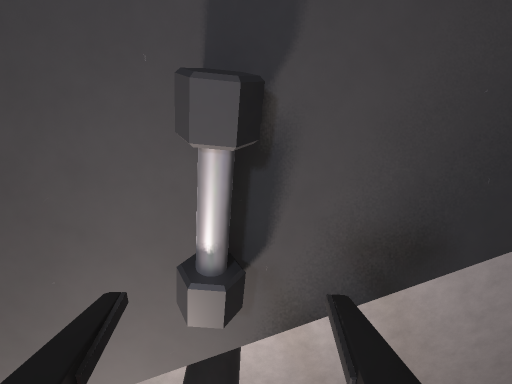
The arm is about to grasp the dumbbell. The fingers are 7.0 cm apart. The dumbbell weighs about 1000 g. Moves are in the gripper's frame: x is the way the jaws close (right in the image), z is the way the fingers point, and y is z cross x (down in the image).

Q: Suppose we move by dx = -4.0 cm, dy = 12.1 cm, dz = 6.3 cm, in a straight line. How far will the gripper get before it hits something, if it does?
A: All the way

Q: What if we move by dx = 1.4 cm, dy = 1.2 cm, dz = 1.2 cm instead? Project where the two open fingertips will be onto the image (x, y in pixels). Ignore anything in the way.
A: (178, 298) and (350, 300)

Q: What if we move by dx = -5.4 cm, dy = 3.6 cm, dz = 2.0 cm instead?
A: (38, 324) and (191, 326)

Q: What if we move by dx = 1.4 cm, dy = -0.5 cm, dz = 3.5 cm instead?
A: (186, 233) and (341, 235)
